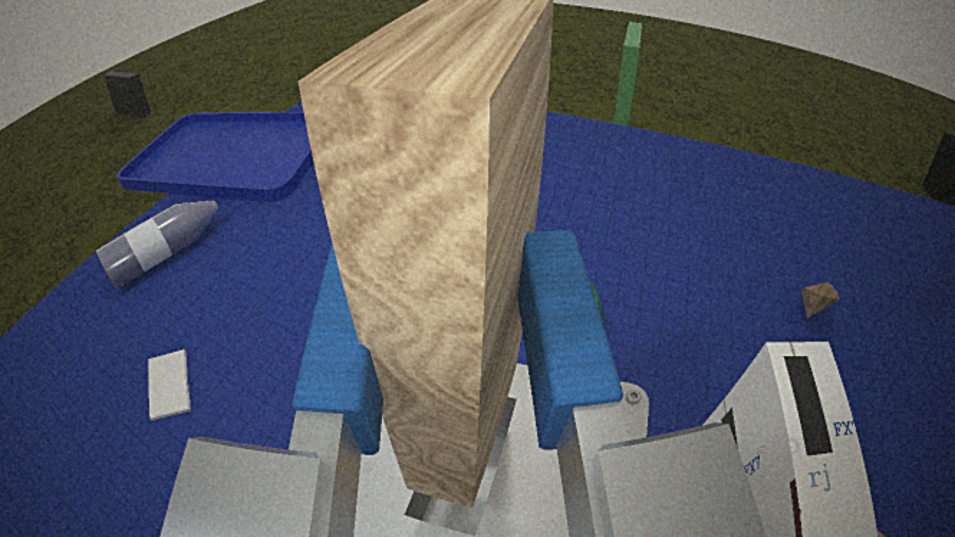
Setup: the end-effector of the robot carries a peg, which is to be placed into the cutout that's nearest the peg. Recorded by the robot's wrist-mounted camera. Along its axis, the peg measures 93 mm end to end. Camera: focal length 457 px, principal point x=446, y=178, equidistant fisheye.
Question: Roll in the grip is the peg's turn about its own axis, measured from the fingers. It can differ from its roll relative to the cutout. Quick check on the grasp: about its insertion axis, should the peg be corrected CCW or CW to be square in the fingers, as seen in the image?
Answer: CCW

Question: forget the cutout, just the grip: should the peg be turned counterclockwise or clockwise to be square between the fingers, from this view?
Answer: counterclockwise

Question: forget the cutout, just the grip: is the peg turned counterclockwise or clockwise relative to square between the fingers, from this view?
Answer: clockwise
